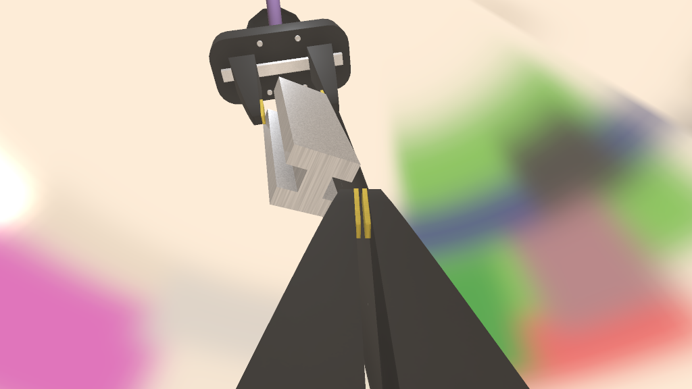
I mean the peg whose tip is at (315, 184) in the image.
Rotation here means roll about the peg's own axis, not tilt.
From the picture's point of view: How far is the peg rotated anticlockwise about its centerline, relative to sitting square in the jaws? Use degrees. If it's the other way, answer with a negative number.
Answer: -29
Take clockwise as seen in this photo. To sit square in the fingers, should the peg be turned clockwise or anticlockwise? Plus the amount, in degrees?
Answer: anticlockwise, 29°
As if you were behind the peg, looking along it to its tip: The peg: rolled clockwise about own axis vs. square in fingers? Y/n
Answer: no
